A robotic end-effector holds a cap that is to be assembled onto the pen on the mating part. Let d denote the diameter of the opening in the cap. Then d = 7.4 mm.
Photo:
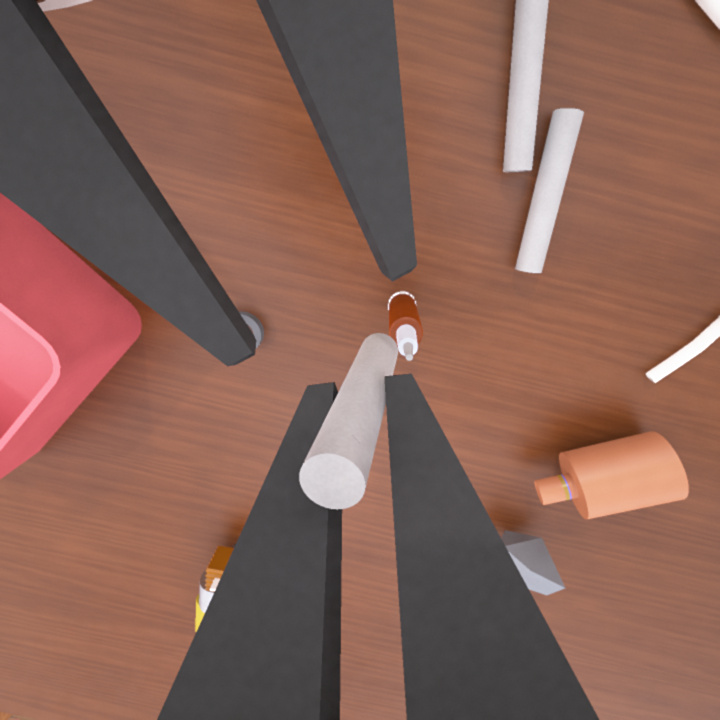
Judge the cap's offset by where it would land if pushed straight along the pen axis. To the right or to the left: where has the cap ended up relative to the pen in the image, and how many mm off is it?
To the left, 8 mm
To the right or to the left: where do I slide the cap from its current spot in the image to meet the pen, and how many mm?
To the right, 8 mm
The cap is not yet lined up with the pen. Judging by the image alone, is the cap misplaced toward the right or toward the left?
Toward the left
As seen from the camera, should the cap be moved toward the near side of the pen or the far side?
far
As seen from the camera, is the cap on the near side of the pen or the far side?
near
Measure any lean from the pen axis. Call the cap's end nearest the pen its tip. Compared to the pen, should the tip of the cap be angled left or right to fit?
Left.
